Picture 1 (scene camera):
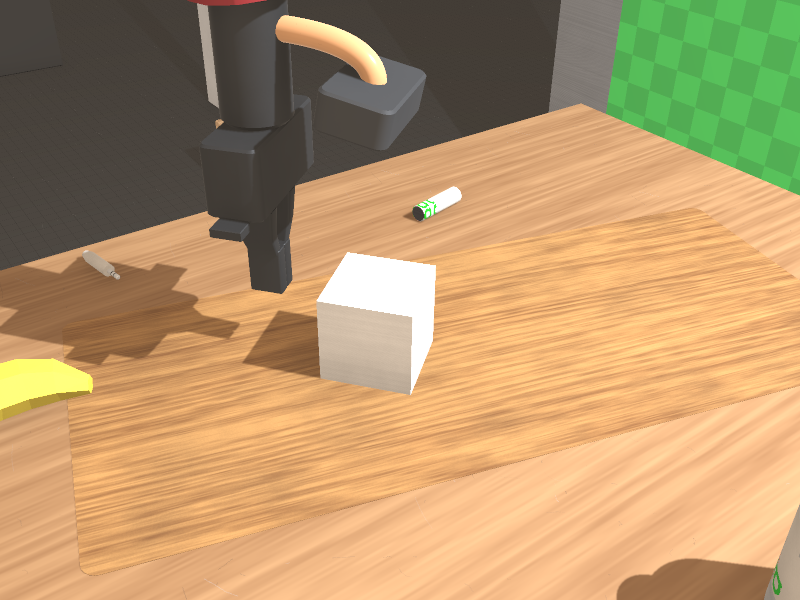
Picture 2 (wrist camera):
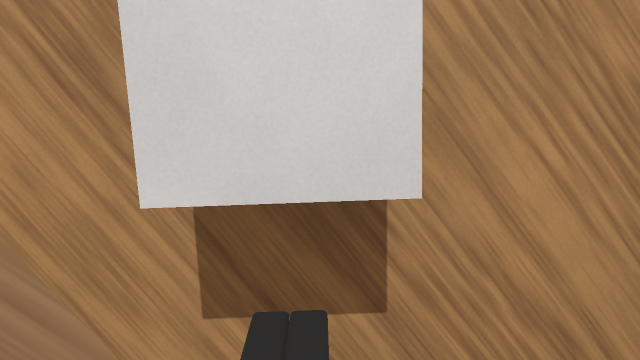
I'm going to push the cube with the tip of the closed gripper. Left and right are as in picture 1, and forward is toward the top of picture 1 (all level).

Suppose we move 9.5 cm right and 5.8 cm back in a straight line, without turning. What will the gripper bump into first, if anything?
The cube
